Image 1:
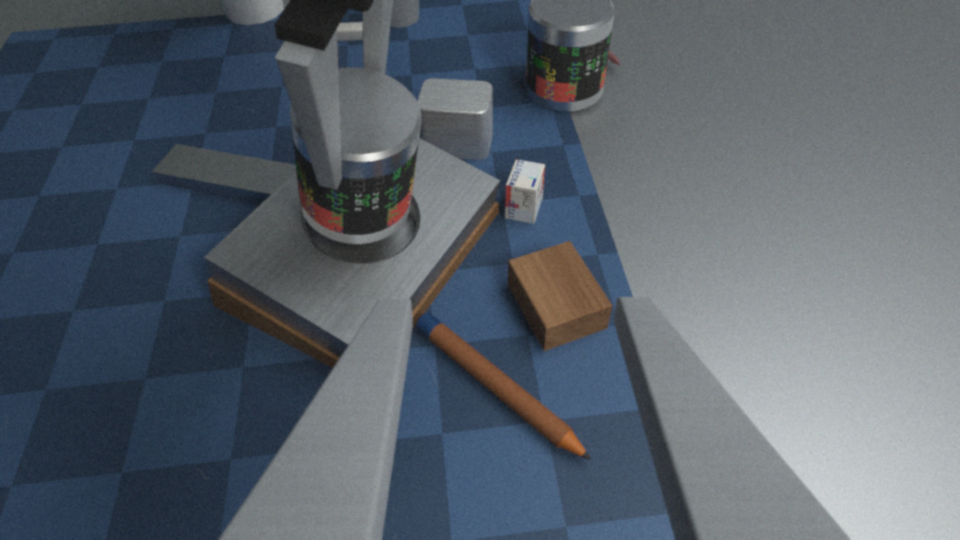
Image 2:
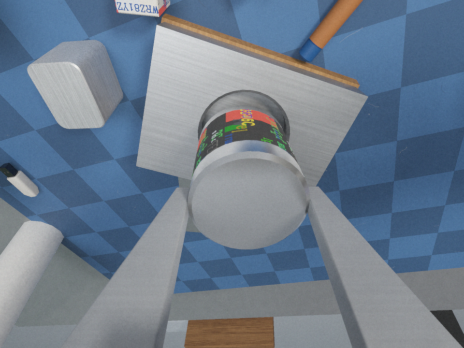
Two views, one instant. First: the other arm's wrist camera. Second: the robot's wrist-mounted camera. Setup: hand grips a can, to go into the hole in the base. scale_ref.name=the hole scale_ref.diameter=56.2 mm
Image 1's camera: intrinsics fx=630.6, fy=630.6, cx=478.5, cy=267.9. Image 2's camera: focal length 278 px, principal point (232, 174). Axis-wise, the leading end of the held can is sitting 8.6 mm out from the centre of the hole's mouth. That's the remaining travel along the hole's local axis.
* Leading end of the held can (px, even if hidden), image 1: (356, 201)
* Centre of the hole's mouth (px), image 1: (361, 215)
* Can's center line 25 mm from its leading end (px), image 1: (356, 168)
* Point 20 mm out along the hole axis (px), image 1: (361, 189)
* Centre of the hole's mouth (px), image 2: (243, 135)
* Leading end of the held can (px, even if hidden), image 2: (242, 146)
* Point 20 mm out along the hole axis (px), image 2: (244, 150)
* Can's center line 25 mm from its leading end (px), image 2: (244, 165)
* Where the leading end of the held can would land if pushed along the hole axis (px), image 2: (241, 140)
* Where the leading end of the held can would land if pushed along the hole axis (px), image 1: (356, 211)

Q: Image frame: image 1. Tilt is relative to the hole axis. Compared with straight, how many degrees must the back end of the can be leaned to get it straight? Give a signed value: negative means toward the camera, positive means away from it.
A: +2°

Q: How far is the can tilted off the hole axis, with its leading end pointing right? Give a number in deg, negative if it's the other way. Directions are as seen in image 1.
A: -1

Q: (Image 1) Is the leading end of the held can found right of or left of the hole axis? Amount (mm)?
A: 2.7 mm left

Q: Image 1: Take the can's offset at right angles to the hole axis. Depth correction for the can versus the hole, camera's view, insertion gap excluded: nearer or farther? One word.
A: nearer

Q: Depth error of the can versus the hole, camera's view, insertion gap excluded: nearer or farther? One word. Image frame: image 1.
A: farther

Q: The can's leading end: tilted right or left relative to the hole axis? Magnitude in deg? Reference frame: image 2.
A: 1° left

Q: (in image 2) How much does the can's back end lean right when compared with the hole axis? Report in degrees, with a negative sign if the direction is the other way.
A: 1
